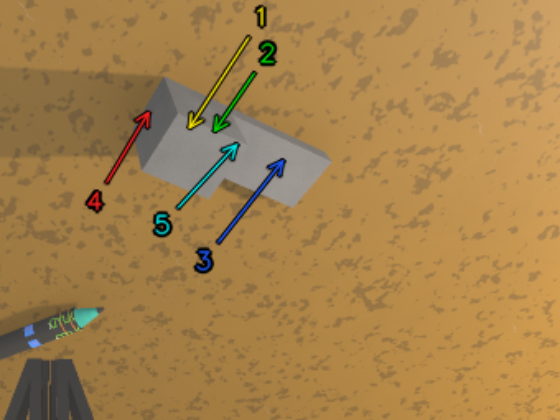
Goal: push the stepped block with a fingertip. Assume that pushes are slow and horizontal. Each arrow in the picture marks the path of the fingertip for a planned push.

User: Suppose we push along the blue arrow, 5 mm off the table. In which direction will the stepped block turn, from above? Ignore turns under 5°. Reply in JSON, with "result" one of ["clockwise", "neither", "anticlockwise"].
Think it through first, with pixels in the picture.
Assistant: The push goes from [218, 242] to [282, 161].
In the picture, it goes mostly up.
The center of mass is at [209, 143]. Projected to the push's height, it's at [205, 133].
The push's line passes right of the center of mass.
Pushing up, right of the center of mass, turns it counterclockwise.
Answer: {"result": "anticlockwise"}
